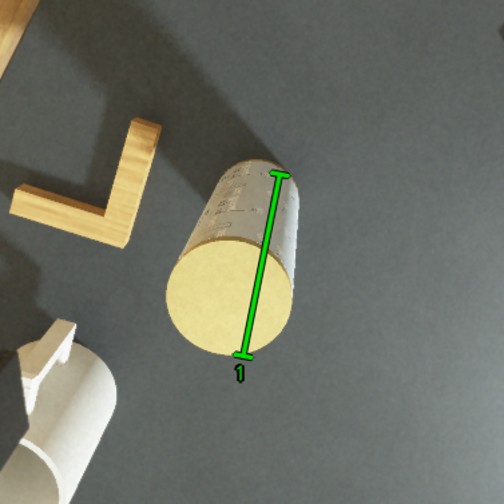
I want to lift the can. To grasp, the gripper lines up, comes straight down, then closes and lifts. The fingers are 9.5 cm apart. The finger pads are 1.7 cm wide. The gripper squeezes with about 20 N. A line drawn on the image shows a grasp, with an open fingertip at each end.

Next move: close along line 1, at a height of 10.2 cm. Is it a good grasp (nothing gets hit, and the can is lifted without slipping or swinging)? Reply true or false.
true
